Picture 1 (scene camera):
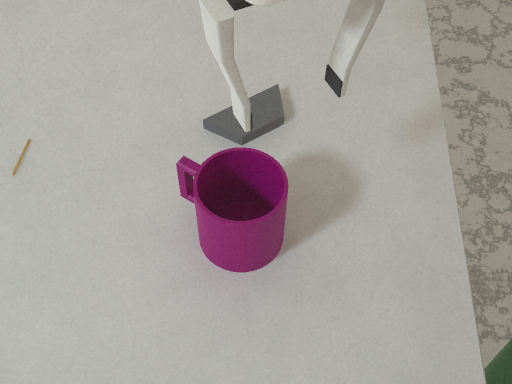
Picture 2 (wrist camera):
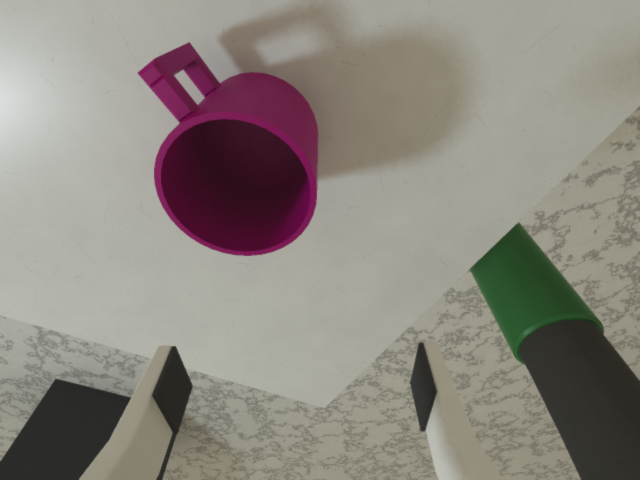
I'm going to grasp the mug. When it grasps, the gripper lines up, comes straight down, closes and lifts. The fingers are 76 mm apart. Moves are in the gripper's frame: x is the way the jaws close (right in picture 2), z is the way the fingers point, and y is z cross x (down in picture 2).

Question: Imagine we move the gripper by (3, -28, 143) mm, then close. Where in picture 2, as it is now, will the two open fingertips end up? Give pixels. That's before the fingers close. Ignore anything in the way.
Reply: (251, 134) and (375, 130)

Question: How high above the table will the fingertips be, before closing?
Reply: 43 mm

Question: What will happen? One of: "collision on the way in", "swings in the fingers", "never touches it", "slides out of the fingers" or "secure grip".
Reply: secure grip

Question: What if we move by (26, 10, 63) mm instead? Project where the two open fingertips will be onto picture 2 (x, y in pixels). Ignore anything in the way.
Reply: (281, 264) and (436, 261)

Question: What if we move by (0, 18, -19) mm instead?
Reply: (181, 451) and (418, 449)

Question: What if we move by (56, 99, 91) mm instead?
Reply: (340, 334) and (449, 332)
